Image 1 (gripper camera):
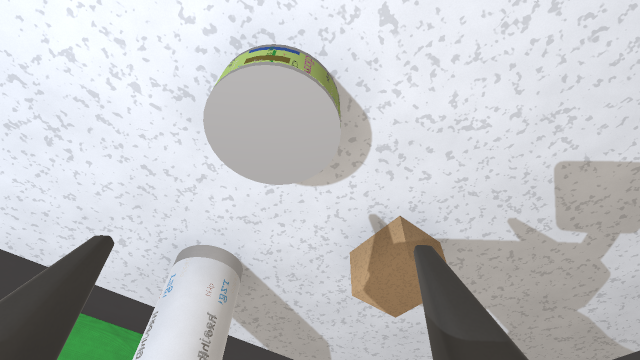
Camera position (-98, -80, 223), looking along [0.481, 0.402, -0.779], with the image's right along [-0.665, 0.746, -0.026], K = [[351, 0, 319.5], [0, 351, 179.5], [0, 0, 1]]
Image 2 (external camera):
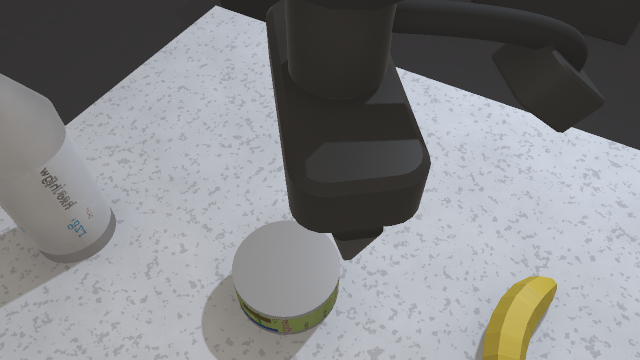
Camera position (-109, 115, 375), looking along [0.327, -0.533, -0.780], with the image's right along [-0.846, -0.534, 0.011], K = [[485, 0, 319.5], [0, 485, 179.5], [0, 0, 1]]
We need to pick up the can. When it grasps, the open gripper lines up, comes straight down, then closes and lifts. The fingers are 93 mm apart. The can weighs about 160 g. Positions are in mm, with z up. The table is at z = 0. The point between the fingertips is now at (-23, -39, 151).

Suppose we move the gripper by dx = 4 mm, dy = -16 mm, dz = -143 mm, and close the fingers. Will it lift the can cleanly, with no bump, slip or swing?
No
